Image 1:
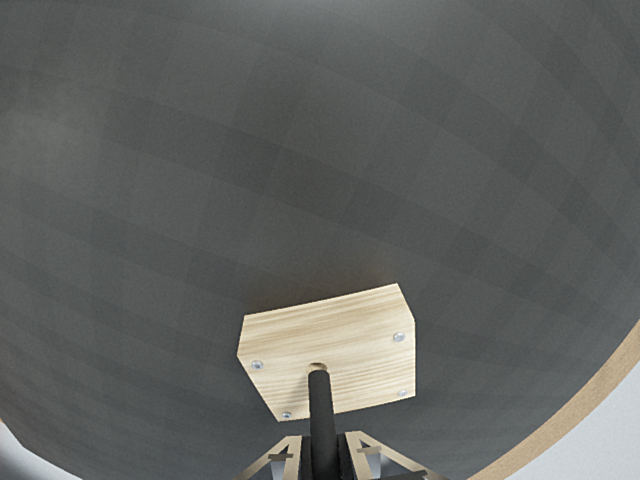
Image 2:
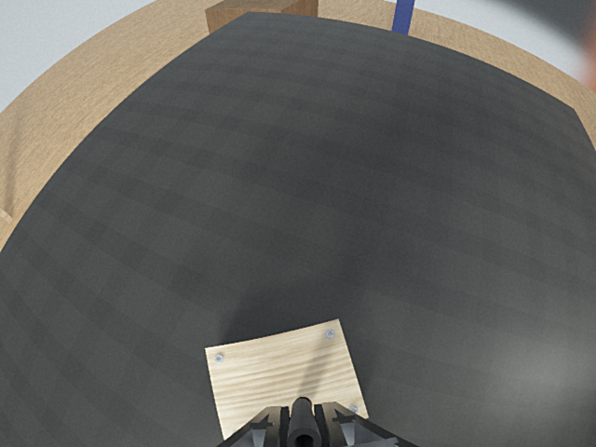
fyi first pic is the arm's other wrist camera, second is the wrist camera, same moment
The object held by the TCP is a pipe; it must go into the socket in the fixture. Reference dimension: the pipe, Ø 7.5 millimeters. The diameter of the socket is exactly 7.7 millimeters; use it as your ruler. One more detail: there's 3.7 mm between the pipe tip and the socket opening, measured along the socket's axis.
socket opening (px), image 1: [316, 369]
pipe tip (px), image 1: [318, 376]
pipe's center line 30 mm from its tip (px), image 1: [324, 453]
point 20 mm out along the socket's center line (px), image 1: [319, 417]
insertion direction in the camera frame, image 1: [-0.06, -0.45, 0.89]
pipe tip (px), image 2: [301, 407]
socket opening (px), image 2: [302, 405]
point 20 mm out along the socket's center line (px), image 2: [303, 410]
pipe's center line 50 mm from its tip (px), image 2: [304, 438]
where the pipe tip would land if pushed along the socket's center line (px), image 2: [301, 406]
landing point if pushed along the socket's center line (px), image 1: [318, 368]
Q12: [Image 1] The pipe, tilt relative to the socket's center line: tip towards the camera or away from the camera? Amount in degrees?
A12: away, 4°
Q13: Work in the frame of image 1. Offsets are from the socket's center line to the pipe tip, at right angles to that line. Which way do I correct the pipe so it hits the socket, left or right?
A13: left
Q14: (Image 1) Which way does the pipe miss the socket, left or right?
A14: right
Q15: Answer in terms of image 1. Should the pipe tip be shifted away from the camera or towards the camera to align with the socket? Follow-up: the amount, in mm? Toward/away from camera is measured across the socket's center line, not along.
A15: 0 mm
